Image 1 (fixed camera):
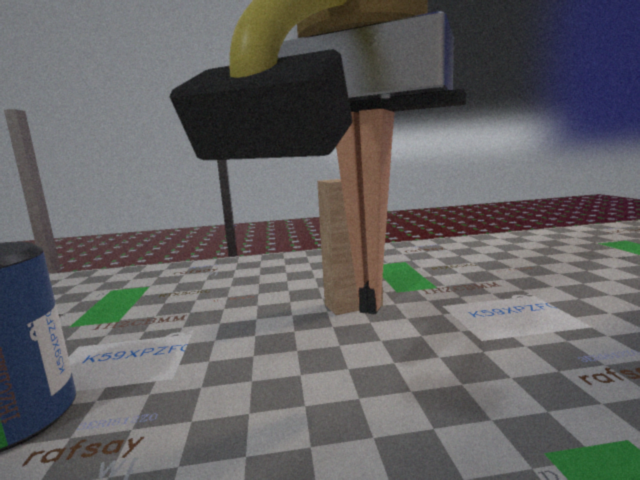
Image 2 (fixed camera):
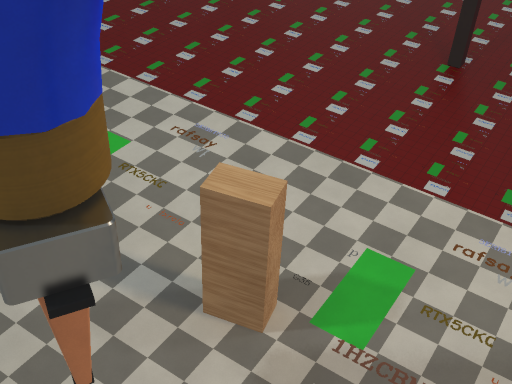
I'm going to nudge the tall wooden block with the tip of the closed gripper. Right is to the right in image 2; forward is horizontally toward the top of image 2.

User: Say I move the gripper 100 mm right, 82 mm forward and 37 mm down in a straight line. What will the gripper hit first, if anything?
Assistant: The tall wooden block
